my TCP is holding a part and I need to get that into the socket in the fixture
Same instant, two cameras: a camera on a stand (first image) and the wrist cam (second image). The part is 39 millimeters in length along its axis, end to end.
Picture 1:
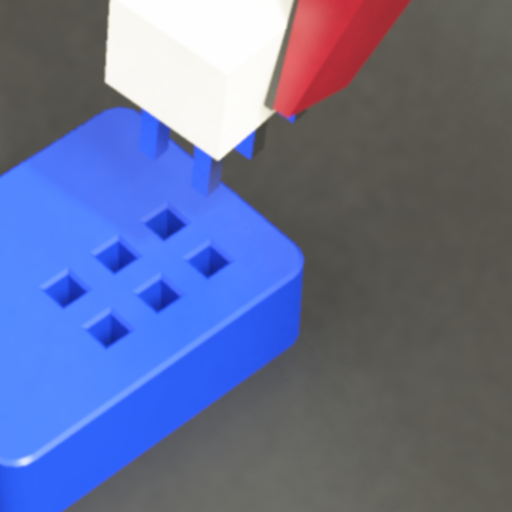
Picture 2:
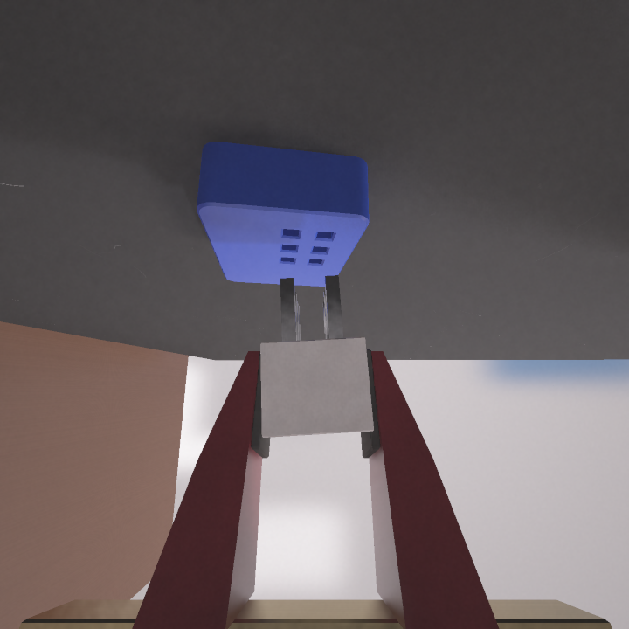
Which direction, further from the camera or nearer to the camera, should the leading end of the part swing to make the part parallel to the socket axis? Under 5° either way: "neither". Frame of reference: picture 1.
neither
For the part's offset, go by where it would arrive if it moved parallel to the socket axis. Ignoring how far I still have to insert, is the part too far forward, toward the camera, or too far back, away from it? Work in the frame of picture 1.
It's too far back.
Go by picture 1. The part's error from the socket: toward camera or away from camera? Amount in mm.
Away from camera, 13.5 mm.
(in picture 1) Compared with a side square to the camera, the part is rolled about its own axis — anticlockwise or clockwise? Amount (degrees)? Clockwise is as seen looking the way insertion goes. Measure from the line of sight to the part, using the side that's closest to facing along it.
Clockwise, 34.9°
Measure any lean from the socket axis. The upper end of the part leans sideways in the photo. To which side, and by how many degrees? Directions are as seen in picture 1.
Right, 3.9°
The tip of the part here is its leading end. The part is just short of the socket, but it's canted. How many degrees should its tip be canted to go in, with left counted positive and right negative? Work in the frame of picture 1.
-3.9°
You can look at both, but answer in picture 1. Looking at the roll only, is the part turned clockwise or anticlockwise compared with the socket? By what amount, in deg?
Anticlockwise, 7.8°
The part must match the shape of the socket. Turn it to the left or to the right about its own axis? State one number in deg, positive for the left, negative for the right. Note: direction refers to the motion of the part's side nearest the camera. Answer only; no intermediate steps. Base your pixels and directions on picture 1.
+7.8
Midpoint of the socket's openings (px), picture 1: (137, 273)
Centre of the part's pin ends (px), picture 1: (223, 130)
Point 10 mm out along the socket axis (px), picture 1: (136, 238)
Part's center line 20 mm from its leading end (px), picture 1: (232, 54)
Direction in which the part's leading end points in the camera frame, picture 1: [-0.05, 0.63, 0.78]
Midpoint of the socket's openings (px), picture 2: (304, 249)
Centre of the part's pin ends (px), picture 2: (310, 293)
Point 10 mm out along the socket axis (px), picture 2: (304, 274)
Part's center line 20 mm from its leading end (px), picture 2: (313, 357)
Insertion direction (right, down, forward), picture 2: [0.01, -0.98, 0.21]
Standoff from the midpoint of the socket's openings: 2.36 cm
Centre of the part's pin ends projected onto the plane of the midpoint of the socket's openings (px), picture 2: (311, 223)
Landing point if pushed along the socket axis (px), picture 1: (221, 216)
